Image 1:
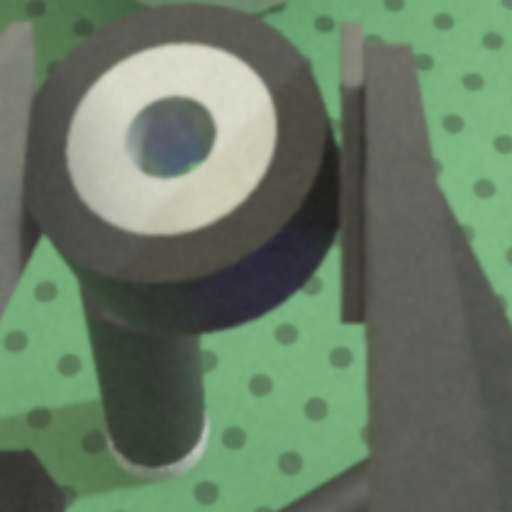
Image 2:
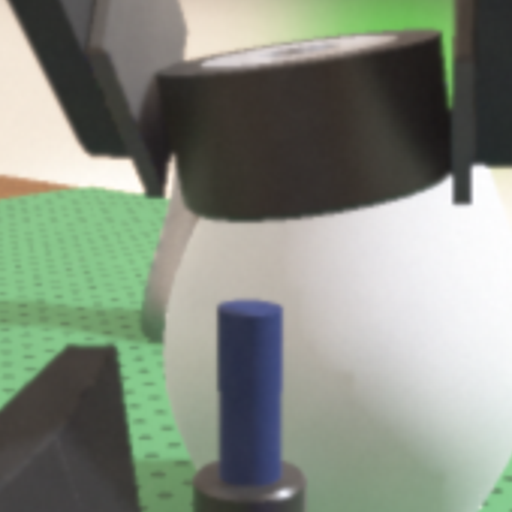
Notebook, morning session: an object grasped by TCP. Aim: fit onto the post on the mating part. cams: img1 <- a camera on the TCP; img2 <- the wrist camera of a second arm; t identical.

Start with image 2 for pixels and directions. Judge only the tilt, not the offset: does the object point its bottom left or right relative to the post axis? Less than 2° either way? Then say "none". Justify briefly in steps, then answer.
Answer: Bottom at (322, 189)
10 mm back along its center line: (306, 95)
If it were straight, that would be at (324, 94)
The difference has a component of 17.8 px left
At about 9.38 px/mm, that's 17.8 / 9.38 = 1.9 mm
Its back end leans asin(1.9 / 10) = 11° that way, so its bottom points right
Final answer: Right

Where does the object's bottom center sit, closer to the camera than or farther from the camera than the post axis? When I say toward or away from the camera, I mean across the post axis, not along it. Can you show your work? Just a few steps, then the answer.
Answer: Image 2: bottom at (322, 189), post at (250, 307)
Image 1: bottom at (203, 200), post at (125, 190)
Let g be the gap along the axis, d the offset away from image 2's camera, and s the offset to the right in image 2
s ≈ 8.3 mm
In image 2 it looks 13.2 mm out along the axis: 0.97 g + 0.24 d - 0.01 s = 13.2
In image 1 it looks -2.2 mm out along the axis: 0.49 g + 0.87 d - 0.03 s = -2.2
Solving: g = 16.6 mm, d = -11.6 mm
Final answer: Closer

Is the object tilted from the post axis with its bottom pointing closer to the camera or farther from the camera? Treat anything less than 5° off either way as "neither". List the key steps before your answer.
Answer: If it were straight, the object would be seen about 81° from end-on
It's seen about 80° from end-on
Its back end leans 81 - 80 = 1° closer to the camera, so its bottom points farther from the camera
Final answer: neither
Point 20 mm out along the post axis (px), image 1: (113, 98)
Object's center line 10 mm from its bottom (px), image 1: (181, 157)
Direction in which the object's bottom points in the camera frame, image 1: [0.14, 0.49, 0.86]
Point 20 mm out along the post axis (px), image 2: (249, 141)
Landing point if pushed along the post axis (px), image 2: (319, 334)
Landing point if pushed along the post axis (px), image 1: (207, 270)

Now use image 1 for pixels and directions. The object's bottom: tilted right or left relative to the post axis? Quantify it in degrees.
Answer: Right, 11°

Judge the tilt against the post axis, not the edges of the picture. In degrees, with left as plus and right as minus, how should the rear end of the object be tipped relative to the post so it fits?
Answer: -11°
